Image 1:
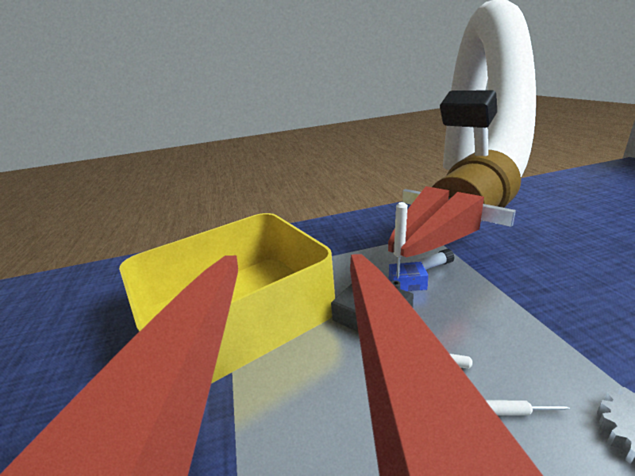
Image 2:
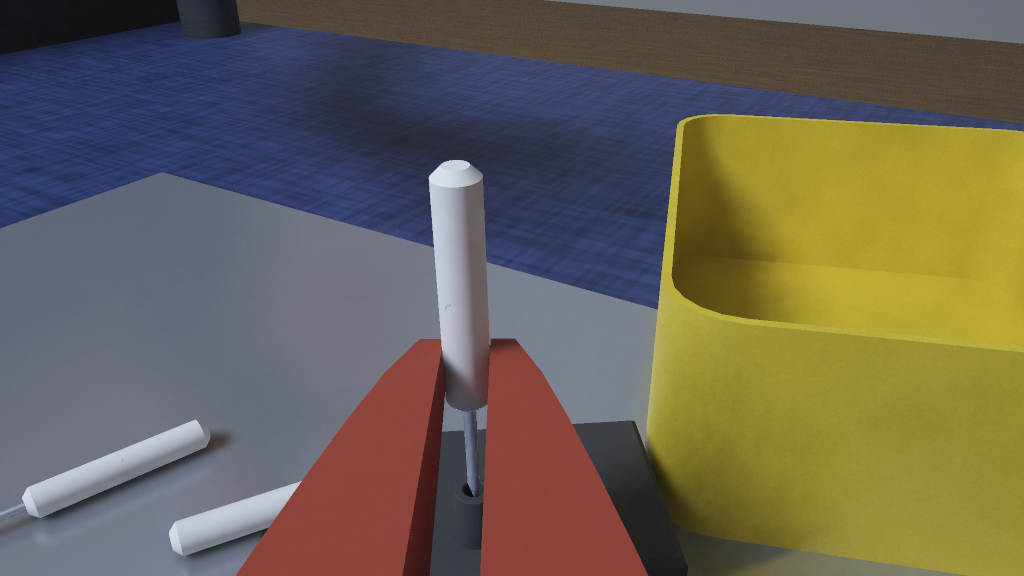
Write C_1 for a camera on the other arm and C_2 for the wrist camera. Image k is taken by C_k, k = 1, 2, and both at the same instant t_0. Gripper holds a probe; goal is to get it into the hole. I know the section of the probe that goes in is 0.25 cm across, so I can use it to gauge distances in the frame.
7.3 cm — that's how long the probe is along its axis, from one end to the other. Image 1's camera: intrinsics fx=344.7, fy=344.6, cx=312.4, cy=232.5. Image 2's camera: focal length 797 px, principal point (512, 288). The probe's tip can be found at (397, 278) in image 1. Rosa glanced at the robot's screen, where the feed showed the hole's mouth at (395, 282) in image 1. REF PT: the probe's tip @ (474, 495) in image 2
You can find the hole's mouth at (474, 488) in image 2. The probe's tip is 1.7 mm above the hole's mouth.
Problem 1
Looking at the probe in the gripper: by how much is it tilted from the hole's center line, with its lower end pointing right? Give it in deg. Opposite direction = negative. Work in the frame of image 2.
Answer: 1

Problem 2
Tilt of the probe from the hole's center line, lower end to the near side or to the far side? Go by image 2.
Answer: far side

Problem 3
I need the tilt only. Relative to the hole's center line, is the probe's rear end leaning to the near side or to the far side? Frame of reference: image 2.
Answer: near side

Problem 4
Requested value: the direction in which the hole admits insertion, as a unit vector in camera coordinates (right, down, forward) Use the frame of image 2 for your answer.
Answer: [0.00, 0.88, 0.47]

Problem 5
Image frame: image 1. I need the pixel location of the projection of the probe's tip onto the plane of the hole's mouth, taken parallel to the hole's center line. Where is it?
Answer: (397, 280)

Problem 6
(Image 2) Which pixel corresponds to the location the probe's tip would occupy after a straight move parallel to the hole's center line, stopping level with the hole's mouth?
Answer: (474, 502)

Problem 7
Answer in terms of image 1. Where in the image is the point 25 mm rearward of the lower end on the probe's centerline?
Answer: (398, 255)

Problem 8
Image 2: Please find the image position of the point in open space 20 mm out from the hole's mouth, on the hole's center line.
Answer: (471, 413)

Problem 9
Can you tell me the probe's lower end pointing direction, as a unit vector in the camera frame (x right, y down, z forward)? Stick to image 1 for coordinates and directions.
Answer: [0.06, 0.89, 0.45]

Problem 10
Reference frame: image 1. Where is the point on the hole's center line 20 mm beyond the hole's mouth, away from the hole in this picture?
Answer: (395, 264)

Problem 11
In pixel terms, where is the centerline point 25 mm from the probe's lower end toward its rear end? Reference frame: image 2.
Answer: (469, 400)

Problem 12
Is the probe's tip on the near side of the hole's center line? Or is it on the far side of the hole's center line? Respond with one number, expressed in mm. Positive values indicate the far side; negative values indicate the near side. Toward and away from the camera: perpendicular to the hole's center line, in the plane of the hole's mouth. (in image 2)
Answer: -4

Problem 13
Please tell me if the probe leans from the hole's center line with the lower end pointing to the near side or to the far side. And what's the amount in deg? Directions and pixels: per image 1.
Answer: 1 degree to the near side
